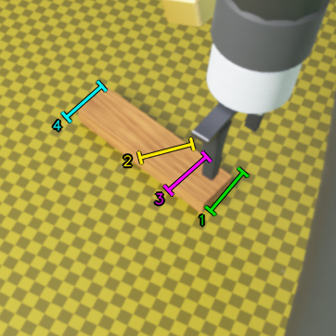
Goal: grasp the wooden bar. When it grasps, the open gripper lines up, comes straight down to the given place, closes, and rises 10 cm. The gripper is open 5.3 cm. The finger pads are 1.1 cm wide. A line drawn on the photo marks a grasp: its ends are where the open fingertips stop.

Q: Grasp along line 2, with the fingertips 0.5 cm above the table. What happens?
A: A finger hits the wooden bar on the way in.
